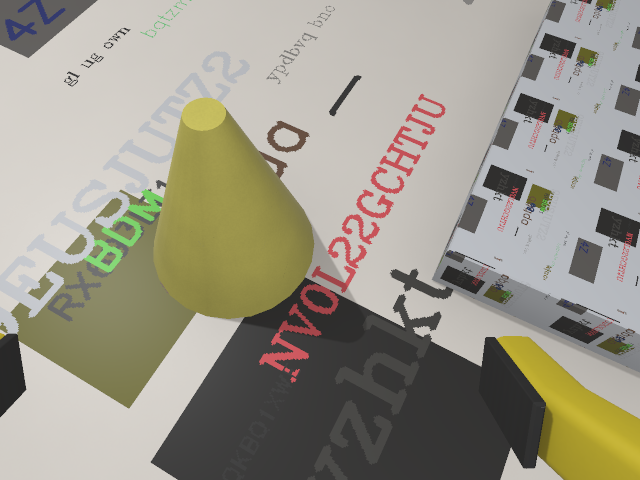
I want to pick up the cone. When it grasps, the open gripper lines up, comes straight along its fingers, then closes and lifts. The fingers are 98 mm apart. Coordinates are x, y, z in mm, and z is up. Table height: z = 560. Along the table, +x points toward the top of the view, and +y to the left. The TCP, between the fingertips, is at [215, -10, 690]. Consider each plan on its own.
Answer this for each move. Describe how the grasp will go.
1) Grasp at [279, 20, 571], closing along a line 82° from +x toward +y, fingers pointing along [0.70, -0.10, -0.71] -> It slips out as the fingers close.
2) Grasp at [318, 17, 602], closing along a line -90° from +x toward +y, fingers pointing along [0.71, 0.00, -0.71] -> It's held firmly, and lifts cleanly.
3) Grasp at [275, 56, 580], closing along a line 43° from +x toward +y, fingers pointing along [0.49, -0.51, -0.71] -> The fingers miss it, and close on air.
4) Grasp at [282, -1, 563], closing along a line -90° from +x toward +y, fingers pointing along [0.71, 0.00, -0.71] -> A finger hits the table on the way in.
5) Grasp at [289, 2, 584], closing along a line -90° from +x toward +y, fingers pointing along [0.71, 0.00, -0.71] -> It slips out as the fingers close.
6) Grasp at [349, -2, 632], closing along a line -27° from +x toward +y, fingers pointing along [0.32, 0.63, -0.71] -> A finger hits the cone on the way in.
